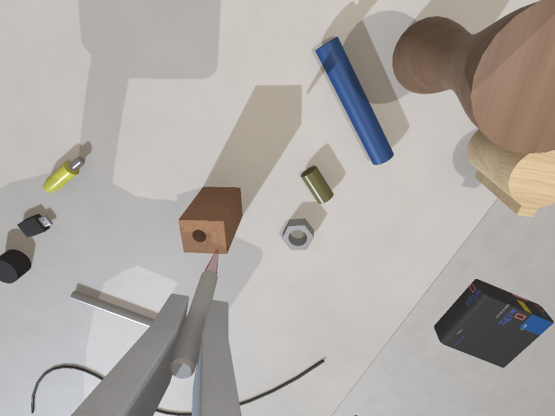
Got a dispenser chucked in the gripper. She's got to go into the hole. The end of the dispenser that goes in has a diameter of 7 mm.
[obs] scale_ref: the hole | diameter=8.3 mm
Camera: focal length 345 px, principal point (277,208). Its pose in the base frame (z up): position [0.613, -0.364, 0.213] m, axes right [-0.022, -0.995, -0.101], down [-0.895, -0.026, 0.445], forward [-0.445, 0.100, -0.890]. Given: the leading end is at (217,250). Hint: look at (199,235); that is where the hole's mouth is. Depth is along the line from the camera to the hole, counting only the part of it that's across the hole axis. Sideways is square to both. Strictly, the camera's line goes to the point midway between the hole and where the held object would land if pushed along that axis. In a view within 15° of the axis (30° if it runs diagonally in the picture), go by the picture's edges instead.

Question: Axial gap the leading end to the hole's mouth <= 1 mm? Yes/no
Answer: no
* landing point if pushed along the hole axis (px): (220,243)
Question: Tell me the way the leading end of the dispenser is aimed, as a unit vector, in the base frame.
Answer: [-0.13, 0.14, -0.98]
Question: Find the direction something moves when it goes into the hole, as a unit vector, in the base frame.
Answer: [0.00, 0.00, -1.00]
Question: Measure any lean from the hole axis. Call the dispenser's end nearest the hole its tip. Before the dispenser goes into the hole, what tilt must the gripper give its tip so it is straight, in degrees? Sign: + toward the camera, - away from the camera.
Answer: +11°
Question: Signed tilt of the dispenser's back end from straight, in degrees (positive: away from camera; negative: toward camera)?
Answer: -11°
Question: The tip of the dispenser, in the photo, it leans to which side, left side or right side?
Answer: left
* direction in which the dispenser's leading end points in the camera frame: [-0.04, -0.32, 0.95]
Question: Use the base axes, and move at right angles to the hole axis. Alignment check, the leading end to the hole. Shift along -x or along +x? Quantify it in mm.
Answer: +x, 4.2 mm
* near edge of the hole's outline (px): (201,230)
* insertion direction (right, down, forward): [0.10, -0.44, 0.89]
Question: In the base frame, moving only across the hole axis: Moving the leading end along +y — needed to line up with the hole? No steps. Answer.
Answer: yes
